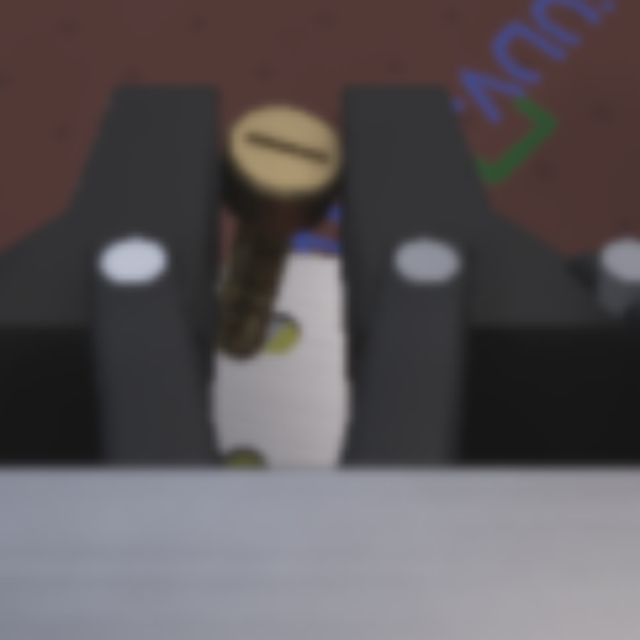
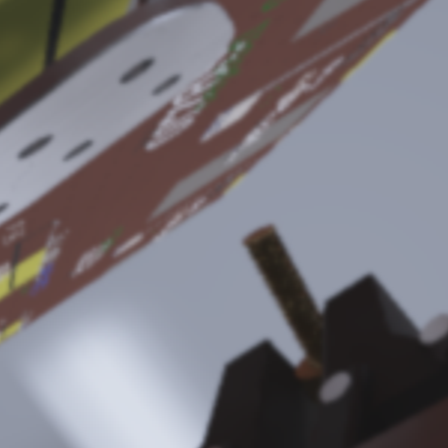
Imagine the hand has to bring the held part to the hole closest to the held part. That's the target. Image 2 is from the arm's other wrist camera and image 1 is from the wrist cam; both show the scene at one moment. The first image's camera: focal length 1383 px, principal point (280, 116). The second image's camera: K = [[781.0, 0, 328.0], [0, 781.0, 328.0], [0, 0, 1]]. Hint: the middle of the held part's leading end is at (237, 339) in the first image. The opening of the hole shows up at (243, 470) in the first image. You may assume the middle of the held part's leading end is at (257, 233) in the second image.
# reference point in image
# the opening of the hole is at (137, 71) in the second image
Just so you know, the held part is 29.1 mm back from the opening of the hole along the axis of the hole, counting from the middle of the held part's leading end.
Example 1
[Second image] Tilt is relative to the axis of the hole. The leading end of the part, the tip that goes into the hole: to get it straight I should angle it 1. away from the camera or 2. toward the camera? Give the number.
1
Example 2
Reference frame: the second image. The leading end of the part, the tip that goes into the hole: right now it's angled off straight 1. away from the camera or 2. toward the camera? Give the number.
2
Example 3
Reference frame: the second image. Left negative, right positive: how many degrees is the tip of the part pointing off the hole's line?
6.1°
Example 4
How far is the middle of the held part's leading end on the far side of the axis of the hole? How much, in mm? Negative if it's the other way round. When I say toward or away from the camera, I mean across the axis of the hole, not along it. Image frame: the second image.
2.4
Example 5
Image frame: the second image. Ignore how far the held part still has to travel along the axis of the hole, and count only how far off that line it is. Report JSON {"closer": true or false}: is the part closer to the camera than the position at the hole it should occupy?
{"closer": false}
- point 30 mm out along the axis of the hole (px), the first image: (237, 358)
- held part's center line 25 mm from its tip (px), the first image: (278, 180)
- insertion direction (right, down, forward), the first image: [0.00, 0.60, 0.80]
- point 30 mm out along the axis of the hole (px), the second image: (256, 241)
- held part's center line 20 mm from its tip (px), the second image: (315, 339)
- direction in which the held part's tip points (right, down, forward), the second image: [-0.44, -0.82, -0.36]
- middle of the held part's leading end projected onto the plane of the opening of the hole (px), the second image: (144, 70)
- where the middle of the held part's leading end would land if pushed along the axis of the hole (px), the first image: (243, 450)
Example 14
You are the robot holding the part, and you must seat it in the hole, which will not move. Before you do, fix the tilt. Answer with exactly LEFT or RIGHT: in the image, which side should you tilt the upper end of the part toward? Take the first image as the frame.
LEFT
